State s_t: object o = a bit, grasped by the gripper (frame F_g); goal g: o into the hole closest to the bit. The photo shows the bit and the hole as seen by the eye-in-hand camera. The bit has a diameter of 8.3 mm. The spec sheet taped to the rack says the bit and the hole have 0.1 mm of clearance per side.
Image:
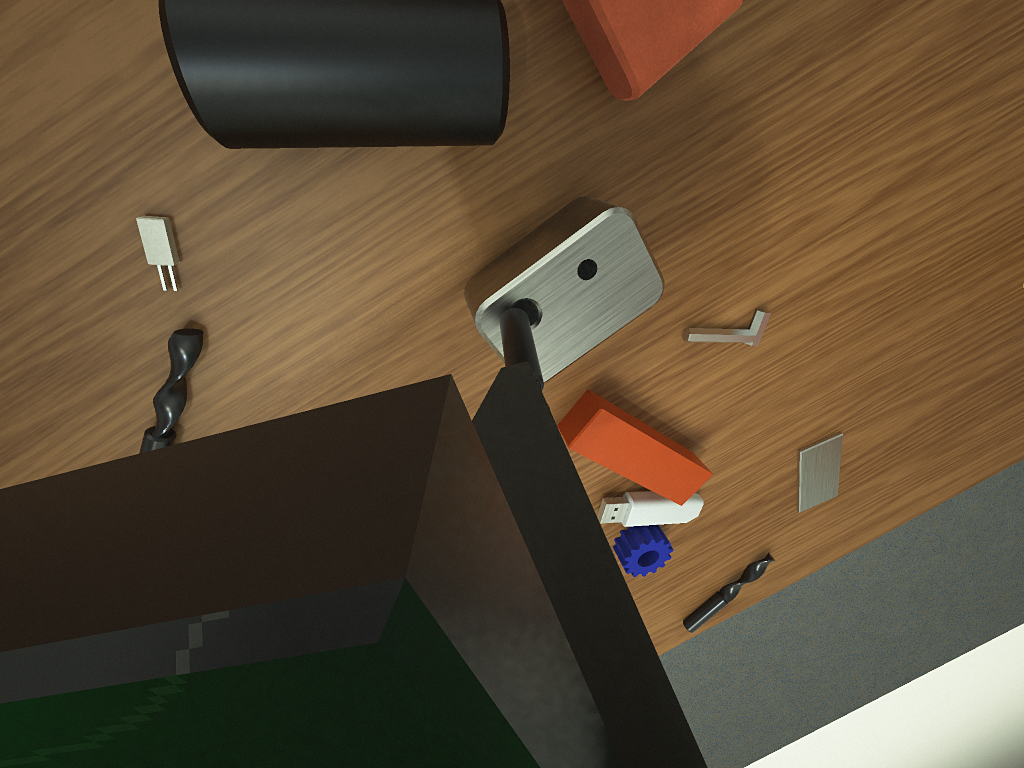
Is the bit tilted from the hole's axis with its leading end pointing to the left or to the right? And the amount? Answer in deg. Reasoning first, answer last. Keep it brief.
Leading end at (513, 319)
10 mm back along its center line: (517, 338)
If it were straight, that would be at (522, 333)
The difference has a component of 4.7 px to the left
At about 3.71 px/mm, that's 4.7 / 3.71 = 1.3 mm
Its rear end leans asin(1.3 / 10) = 7° that way, so its leading end points to the right
So: 7° right

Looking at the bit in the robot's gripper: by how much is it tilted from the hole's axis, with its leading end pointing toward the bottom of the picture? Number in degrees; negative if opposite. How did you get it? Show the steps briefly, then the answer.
Leading end at (513, 319)
10 mm back along its center line: (517, 338)
If it were straight, that would be at (522, 333)
The difference has a component of 5.6 px toward the bottom of the picture
At about 3.51 px/mm, that's 5.6 / 3.51 = 1.6 mm
Its rear end leans asin(1.6 / 10) = 9° that way, so its leading end points toward the top of the picture
So: -9

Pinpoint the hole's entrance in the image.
(525, 315)

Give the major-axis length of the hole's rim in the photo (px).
30

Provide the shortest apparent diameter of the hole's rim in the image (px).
27

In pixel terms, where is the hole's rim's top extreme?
(525, 301)

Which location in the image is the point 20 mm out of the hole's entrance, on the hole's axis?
(544, 343)

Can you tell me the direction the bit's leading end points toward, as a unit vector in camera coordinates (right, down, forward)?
[-0.09, -0.61, 0.78]

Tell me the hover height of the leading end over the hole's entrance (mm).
1.9

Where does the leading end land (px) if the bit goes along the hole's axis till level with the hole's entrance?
(512, 317)

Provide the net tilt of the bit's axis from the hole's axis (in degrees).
12
